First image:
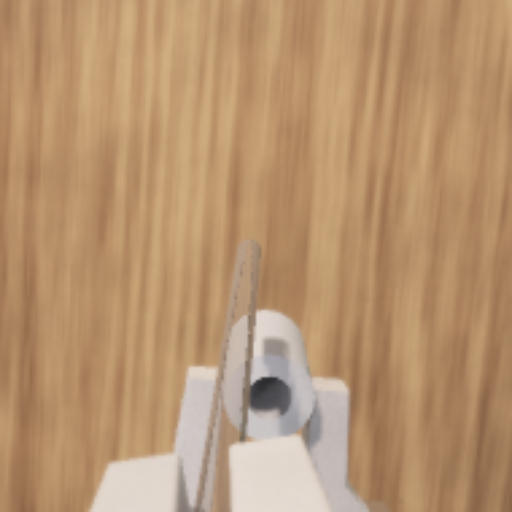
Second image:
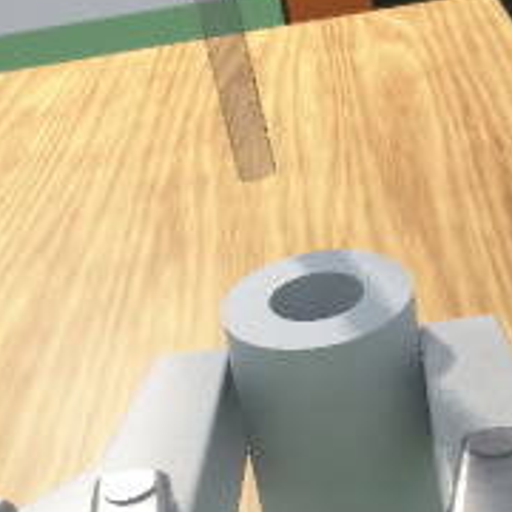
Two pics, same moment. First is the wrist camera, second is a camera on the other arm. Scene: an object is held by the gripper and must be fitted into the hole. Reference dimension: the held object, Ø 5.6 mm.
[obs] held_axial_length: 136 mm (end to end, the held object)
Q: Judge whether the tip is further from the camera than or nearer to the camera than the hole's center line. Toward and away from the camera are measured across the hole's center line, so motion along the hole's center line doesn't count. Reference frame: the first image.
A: Nearer
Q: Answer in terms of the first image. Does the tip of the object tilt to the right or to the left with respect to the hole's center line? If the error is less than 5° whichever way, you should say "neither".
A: neither
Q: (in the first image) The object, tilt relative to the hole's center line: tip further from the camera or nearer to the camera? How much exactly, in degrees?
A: 1° nearer
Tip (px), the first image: [249, 250]
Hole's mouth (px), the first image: [269, 398]
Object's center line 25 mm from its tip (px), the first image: [245, 281]
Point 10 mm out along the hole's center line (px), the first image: [270, 414]
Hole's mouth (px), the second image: [316, 295]
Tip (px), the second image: [257, 172]
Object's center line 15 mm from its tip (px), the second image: [233, 75]
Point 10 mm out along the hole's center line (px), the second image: [303, 216]
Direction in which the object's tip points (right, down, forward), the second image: [0.19, 0.91, 0.37]
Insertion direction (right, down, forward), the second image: [0.14, 0.93, 0.34]
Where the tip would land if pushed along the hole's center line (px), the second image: [258, 178]
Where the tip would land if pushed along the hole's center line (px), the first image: [249, 249]
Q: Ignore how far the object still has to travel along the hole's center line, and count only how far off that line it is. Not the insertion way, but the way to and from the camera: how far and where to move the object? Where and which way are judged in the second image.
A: 36.7 mm closer to the camera
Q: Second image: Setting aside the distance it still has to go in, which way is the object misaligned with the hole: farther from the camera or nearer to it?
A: Farther
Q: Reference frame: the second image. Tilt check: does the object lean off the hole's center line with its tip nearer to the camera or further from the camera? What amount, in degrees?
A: 1° further
